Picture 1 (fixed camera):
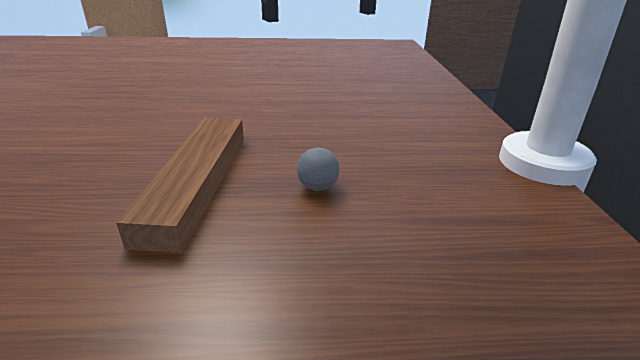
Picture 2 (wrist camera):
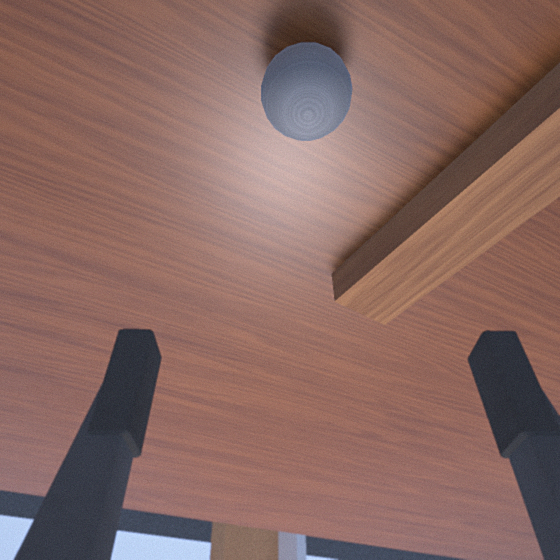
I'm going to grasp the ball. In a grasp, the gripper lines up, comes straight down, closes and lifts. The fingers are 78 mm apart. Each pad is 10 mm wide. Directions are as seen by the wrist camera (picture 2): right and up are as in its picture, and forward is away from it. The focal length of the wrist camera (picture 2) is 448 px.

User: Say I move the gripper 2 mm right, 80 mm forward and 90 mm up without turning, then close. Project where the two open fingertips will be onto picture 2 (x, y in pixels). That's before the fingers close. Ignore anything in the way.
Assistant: (214, 104) and (397, 106)

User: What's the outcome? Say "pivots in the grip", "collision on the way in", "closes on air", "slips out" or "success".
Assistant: slips out

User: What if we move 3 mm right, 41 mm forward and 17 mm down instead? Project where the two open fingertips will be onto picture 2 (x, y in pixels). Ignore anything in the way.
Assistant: (201, 375) and (430, 376)

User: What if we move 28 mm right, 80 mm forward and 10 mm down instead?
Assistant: (274, 340) and (457, 340)
